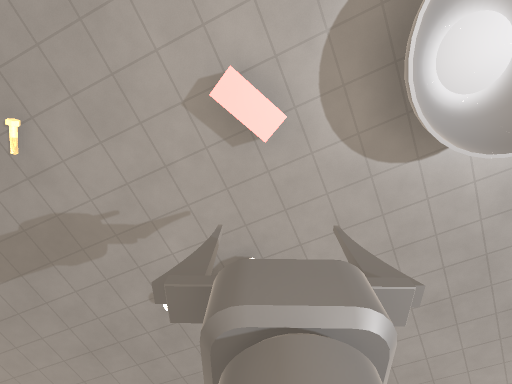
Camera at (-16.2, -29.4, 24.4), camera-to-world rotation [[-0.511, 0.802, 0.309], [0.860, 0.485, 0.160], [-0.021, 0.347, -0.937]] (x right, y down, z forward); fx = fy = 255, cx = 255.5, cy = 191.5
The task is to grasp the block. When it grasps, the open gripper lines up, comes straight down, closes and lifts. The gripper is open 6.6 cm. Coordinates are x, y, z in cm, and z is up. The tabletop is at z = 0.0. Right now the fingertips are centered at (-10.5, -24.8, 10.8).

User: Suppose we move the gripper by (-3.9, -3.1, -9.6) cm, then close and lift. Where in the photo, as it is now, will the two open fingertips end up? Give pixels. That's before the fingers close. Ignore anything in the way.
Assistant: (229, 125) and (303, 125)

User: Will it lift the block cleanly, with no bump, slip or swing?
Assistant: No
